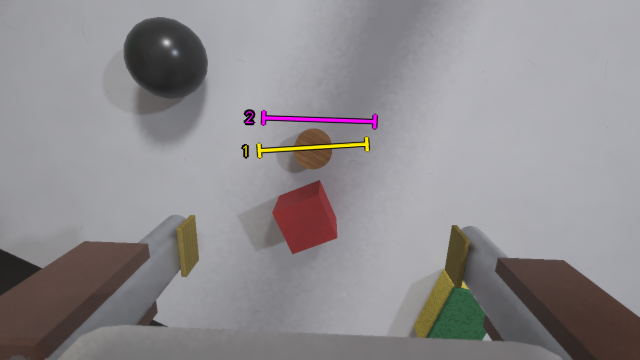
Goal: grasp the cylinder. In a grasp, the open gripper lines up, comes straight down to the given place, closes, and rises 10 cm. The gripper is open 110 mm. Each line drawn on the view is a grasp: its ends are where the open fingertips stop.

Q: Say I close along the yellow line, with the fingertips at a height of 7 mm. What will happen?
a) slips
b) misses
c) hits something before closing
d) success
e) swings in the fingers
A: d
